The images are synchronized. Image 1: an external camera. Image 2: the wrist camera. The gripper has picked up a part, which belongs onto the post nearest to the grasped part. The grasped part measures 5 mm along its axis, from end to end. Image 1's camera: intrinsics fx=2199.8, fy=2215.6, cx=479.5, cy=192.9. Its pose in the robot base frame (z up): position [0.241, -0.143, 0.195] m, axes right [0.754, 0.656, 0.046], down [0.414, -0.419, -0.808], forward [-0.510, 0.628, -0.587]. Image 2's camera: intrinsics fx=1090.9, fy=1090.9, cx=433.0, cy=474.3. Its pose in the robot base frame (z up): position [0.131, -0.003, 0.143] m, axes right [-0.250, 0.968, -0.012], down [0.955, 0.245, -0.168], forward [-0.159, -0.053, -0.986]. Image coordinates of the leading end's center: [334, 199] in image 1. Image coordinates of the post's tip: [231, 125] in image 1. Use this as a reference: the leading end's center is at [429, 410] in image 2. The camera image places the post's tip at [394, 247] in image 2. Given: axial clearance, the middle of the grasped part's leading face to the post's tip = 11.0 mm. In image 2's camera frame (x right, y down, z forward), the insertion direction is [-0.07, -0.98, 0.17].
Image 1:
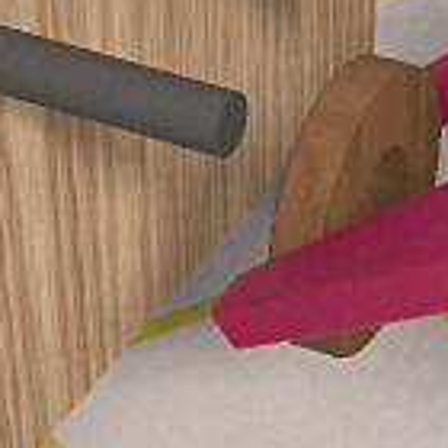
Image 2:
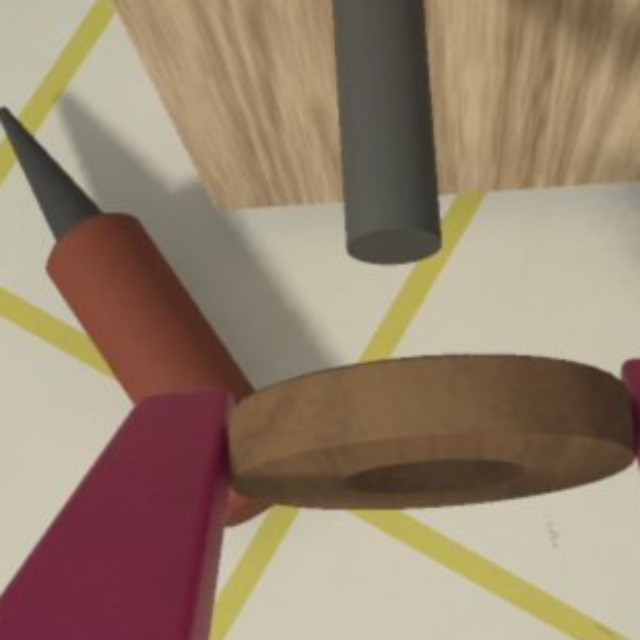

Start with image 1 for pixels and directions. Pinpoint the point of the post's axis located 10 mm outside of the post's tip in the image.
[319, 150]
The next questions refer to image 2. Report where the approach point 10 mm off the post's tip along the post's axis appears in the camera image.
[403, 378]
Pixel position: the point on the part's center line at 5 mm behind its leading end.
[433, 473]
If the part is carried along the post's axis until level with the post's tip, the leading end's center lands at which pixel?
[419, 278]
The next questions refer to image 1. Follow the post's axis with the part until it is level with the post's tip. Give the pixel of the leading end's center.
[240, 172]
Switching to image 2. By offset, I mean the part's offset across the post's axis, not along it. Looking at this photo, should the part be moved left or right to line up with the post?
It should be moved left.
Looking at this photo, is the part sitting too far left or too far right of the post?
It's sitting too far right.
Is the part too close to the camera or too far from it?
Too far
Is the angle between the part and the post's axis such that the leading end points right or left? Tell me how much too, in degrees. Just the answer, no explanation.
0°
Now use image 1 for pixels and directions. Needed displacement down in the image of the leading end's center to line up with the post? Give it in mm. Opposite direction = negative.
-4
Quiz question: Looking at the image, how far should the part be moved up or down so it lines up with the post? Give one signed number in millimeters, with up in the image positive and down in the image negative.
+4 mm
